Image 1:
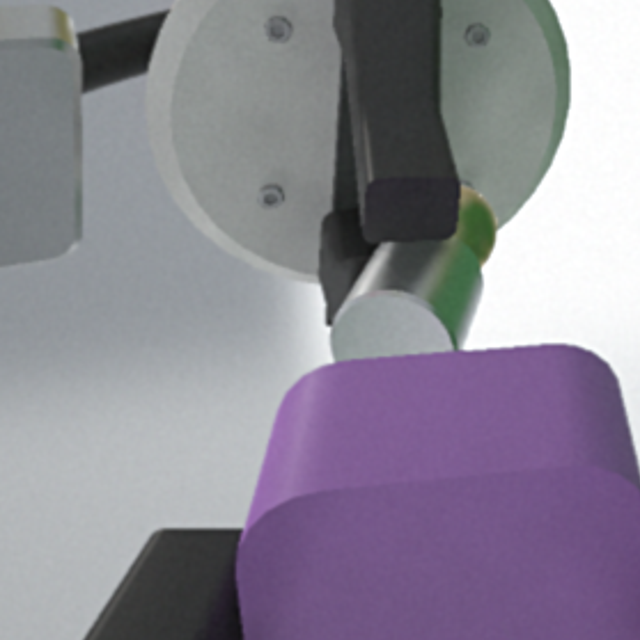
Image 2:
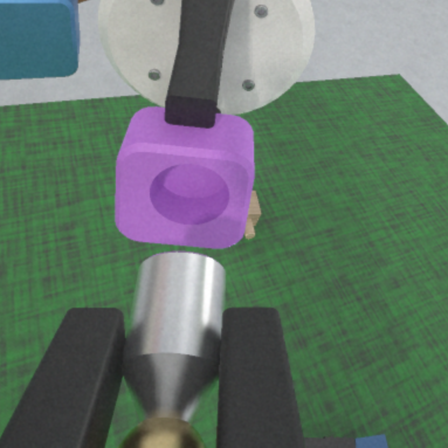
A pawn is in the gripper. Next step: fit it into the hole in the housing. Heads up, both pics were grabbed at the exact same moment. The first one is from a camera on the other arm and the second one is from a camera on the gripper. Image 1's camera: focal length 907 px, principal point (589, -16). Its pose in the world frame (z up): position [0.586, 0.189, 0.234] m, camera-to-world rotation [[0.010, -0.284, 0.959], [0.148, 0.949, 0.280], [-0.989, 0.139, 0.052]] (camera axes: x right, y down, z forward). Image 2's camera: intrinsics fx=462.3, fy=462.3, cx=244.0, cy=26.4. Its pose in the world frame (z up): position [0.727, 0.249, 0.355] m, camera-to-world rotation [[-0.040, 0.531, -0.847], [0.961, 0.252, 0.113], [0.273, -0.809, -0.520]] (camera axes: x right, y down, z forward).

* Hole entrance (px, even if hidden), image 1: (430, 503)
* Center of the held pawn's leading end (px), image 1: (392, 351)
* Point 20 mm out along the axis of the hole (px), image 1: (436, 365)
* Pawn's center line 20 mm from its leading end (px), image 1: (435, 262)
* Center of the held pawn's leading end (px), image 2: (182, 271)
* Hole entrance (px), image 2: (189, 195)
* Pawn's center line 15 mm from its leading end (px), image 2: (172, 367)
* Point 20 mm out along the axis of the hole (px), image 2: (178, 269)
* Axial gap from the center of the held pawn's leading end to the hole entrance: 24.5 mm
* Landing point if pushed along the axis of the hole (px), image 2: (195, 178)
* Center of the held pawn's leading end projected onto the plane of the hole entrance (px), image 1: (372, 517)

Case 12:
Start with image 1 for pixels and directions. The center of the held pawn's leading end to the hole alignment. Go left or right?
Right

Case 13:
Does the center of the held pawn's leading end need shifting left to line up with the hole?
No

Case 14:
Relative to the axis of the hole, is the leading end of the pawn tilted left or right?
Left

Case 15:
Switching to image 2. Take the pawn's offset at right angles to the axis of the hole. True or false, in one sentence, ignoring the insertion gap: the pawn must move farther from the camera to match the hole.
True, it must move farther from the camera.

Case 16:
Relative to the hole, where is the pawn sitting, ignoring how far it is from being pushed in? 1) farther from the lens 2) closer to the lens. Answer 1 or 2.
2
